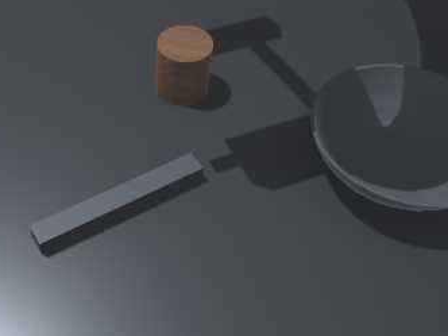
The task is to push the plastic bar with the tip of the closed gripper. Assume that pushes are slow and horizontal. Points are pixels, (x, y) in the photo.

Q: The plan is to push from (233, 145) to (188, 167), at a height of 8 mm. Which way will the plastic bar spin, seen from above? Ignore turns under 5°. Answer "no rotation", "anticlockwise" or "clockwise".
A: no rotation
